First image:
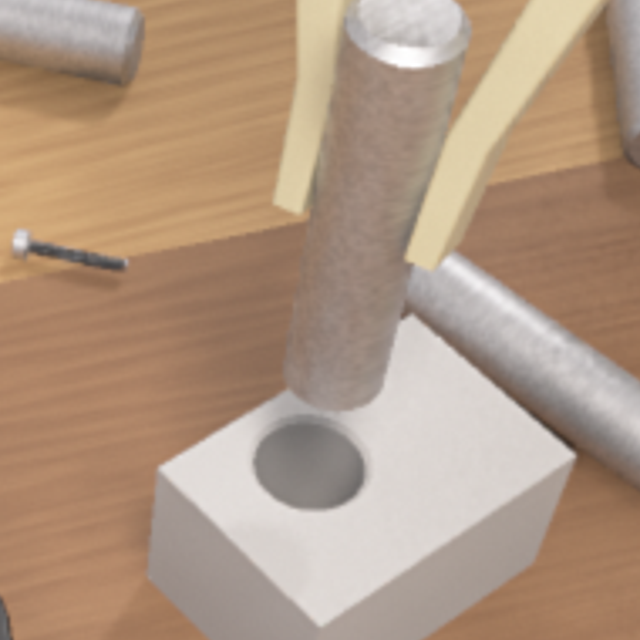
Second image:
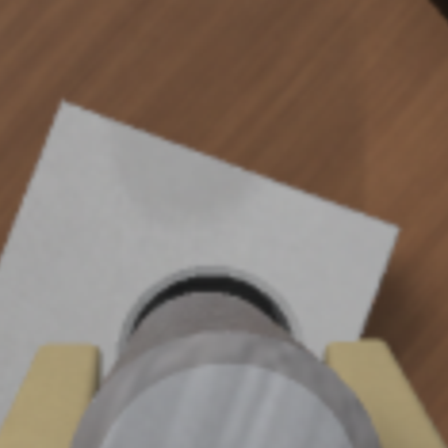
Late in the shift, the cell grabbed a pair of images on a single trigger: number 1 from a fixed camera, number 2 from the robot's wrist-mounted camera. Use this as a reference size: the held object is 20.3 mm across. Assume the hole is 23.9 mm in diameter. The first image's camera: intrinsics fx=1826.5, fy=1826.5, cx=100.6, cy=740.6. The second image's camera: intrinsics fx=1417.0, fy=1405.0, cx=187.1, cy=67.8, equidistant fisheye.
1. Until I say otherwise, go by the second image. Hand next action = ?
It's lined up and straight, so slide it straight in.
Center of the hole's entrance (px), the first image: x=310, y=462
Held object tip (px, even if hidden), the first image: x=332, y=379
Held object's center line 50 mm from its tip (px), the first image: x=374, y=182
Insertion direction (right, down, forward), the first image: [-0.04, 0.52, 0.85]
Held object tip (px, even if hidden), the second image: x=206, y=374
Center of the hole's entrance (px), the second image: x=211, y=359
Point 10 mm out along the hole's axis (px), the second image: x=212, y=365
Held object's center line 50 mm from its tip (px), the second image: x=215, y=425
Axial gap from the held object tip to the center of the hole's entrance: 0.026 m
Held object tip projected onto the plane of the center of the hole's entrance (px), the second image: x=204, y=357
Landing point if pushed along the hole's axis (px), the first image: x=314, y=465

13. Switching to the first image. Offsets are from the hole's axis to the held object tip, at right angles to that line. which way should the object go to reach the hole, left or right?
left

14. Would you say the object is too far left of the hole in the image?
No
